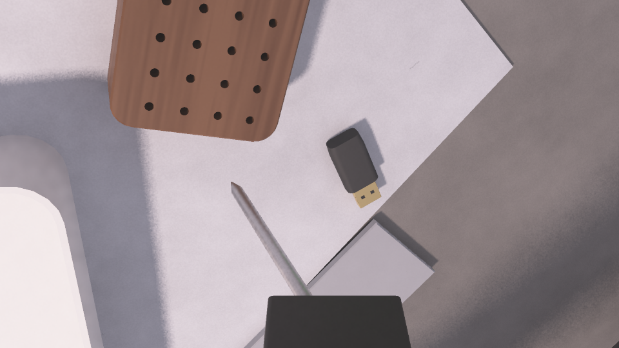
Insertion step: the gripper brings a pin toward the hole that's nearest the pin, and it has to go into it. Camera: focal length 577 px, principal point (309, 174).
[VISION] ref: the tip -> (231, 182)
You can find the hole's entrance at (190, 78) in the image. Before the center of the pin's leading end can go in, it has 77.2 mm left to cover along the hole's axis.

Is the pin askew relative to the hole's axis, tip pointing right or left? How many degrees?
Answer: left, 4°
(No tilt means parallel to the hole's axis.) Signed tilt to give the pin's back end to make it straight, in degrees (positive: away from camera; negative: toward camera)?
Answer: -4°
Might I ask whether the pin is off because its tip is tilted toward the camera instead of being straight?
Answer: Yes
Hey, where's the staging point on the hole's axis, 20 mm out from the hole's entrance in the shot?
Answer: (199, 98)
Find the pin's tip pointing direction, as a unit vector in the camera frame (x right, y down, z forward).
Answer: [-0.41, -0.47, 0.78]
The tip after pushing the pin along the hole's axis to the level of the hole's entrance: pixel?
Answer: (185, 80)
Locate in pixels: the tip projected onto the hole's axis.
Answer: (239, 179)
